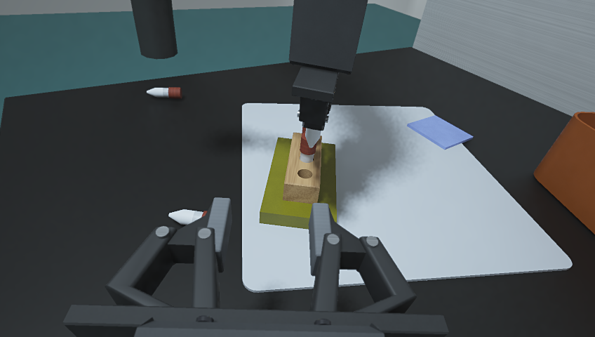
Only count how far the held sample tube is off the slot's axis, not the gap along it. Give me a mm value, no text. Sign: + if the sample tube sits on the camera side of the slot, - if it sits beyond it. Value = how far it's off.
-4

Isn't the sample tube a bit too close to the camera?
No

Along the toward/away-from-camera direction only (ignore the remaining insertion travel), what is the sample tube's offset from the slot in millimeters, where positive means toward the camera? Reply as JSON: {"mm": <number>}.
{"mm": -4}

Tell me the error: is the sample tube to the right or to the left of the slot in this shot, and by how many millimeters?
To the right, 2 millimeters

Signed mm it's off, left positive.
-2 mm
